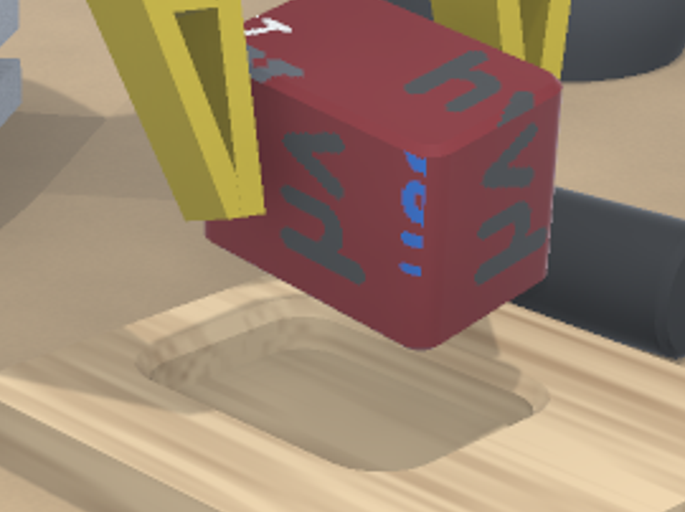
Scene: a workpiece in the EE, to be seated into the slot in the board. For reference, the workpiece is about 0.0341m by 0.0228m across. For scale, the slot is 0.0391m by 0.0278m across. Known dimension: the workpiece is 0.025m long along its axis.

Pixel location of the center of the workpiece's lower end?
(372, 257)

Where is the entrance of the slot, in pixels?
(339, 377)

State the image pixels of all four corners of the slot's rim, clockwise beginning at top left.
(129, 360), (304, 296), (554, 395), (380, 474)

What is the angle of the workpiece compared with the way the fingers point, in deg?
31.2°

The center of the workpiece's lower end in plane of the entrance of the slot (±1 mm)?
No

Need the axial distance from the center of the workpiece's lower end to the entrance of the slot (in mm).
13.0 mm

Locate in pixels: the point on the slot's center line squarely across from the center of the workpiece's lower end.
(340, 269)

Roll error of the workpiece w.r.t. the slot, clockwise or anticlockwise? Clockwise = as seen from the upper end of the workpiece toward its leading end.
Anticlockwise

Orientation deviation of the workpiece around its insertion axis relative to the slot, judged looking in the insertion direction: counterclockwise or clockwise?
counterclockwise

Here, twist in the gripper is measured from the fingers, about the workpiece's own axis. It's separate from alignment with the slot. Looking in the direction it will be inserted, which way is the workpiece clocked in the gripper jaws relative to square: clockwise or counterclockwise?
Counterclockwise

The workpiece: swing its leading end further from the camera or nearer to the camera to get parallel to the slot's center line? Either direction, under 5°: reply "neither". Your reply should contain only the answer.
Nearer

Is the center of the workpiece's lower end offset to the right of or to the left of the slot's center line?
Right

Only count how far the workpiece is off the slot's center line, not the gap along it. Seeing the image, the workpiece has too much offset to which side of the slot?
The right

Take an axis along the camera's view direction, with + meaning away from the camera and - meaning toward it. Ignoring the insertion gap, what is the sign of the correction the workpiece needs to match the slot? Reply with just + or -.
-

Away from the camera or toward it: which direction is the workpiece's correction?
Toward the camera.

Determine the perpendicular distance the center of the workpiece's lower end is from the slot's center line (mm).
5.2 mm
